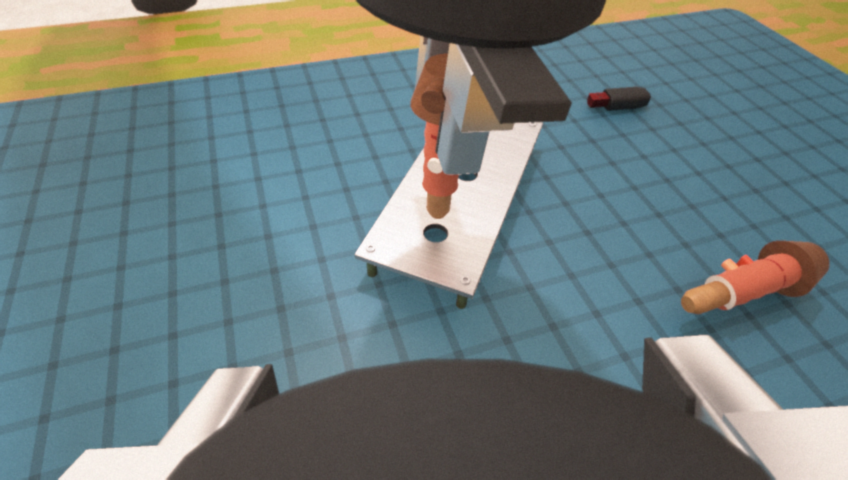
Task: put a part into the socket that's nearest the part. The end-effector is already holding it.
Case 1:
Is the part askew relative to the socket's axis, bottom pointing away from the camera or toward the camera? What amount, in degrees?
Toward, 0.2°
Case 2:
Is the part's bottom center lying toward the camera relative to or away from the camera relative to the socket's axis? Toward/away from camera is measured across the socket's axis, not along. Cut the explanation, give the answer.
Away
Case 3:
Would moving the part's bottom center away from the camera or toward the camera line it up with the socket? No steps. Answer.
Toward
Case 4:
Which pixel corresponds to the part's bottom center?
(437, 213)
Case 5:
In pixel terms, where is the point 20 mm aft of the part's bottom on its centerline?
(440, 180)
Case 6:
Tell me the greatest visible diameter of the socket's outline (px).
25 px
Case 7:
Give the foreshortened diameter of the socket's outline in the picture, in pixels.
18 px
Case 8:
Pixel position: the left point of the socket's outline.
(423, 231)
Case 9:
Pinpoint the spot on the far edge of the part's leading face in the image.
(438, 207)
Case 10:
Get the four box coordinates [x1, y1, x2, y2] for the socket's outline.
[423, 223, 448, 242]
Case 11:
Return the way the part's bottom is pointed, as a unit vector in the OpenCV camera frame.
[-0.04, 0.66, 0.75]
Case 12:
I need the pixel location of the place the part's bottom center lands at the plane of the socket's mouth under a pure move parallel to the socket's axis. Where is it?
(436, 227)
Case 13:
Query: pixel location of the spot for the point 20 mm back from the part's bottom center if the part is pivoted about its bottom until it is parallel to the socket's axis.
(440, 181)
